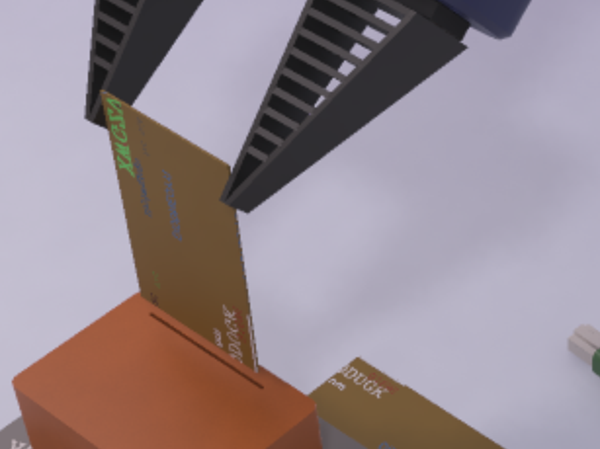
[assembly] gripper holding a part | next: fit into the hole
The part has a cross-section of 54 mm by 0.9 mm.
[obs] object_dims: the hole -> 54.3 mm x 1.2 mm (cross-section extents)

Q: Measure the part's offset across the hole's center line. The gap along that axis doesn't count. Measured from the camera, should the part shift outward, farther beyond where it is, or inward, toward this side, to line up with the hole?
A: Outward
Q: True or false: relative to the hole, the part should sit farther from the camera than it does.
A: True
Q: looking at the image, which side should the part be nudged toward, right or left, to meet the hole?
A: right
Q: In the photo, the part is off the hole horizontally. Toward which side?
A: The left side
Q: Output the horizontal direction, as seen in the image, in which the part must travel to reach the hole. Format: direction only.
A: right
